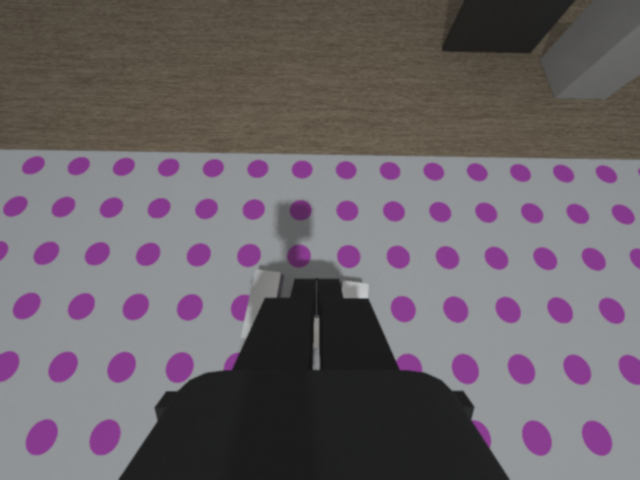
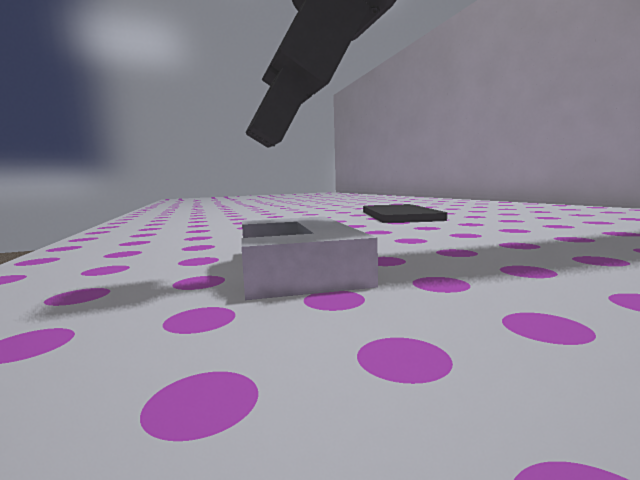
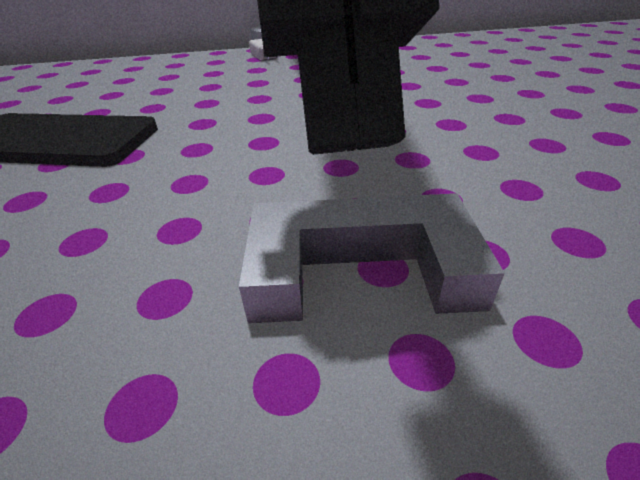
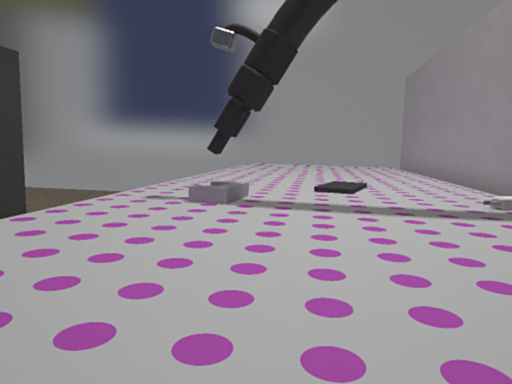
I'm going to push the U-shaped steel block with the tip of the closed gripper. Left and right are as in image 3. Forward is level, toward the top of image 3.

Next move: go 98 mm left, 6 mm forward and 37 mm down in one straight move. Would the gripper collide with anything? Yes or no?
No
